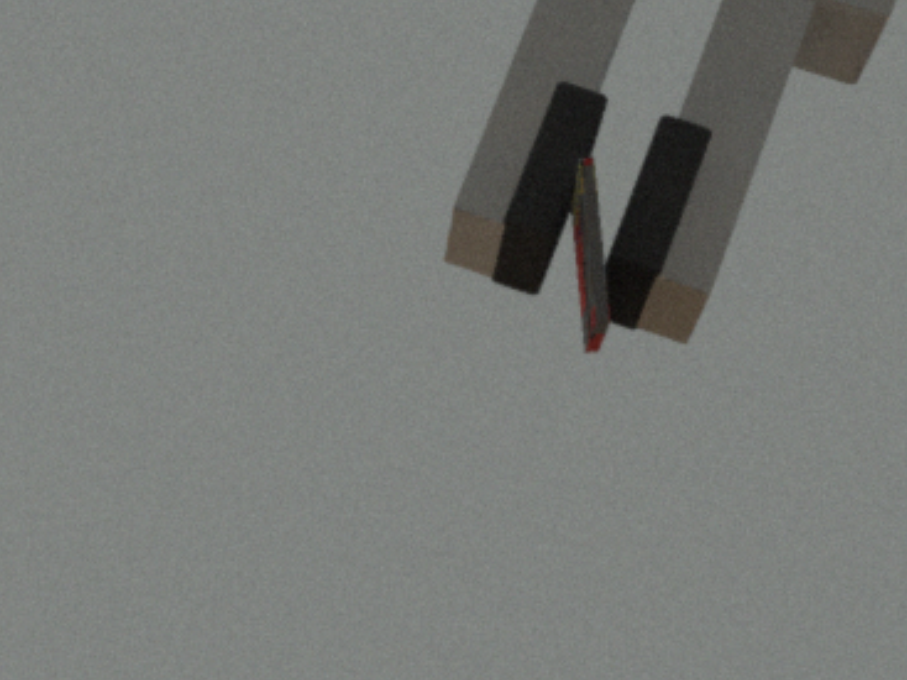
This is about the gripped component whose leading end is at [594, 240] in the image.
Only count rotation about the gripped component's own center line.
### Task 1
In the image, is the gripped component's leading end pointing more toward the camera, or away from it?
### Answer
Toward

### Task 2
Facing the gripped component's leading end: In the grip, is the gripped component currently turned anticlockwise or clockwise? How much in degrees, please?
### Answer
Anticlockwise, 25 degrees

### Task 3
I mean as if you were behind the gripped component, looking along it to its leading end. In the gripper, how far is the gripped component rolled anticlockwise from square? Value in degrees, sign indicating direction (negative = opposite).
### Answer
-25
